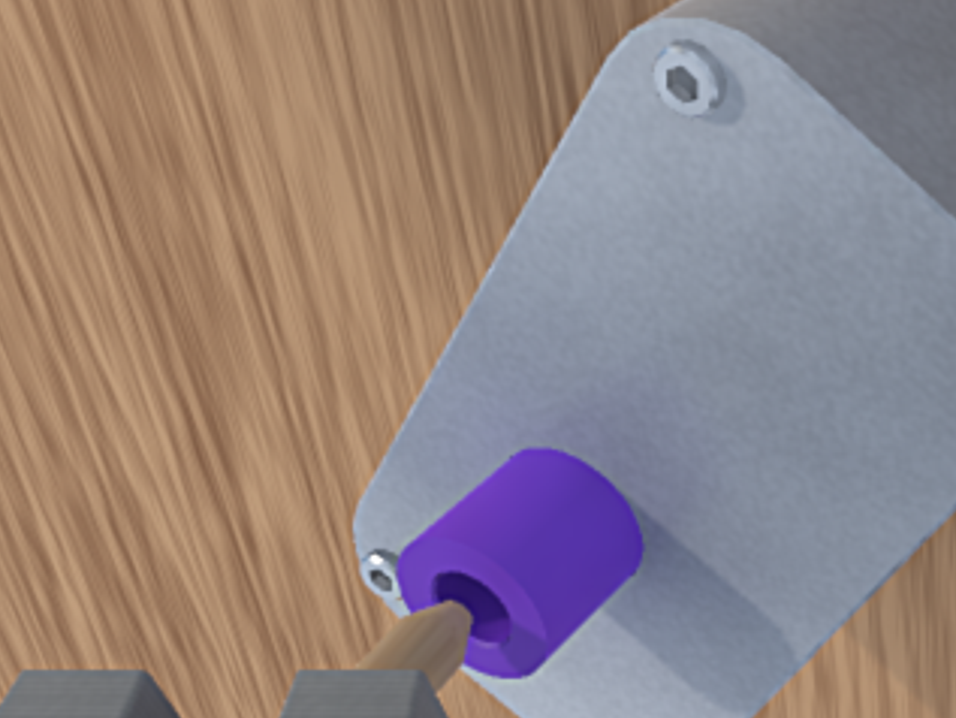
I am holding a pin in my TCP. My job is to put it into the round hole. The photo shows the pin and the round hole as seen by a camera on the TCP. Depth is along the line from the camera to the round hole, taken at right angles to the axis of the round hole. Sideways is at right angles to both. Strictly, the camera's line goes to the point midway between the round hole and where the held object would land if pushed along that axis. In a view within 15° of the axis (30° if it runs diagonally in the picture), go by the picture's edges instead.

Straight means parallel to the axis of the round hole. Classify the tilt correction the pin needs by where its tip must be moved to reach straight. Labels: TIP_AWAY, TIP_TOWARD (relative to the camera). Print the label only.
TIP_AWAY

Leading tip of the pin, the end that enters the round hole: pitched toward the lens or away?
Toward the lens

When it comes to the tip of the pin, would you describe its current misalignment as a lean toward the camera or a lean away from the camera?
Toward

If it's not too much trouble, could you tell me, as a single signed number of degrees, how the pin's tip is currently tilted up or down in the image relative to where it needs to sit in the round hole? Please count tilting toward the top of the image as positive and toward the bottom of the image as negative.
+5°

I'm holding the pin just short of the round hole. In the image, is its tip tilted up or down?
Up

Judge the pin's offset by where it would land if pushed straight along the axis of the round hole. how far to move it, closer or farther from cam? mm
farther, 0.7 mm
